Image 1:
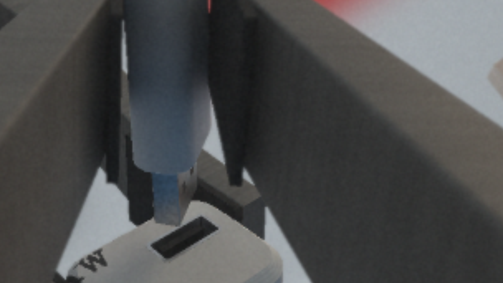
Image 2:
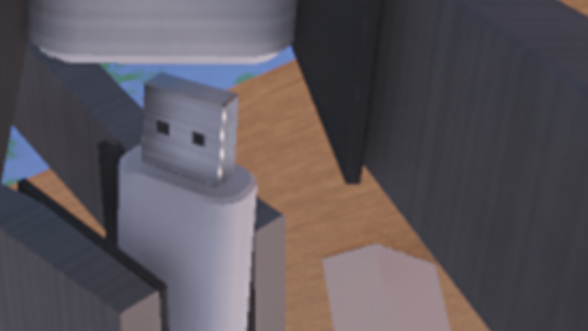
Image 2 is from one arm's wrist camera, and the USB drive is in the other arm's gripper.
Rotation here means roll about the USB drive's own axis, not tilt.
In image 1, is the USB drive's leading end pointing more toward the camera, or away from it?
Away
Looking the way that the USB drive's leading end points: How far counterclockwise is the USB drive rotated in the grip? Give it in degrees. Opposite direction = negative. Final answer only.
-19
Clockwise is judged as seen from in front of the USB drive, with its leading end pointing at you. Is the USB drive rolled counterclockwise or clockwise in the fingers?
Counterclockwise
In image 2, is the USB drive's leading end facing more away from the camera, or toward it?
Toward
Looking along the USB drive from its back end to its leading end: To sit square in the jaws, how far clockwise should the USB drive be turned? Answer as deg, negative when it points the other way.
-19
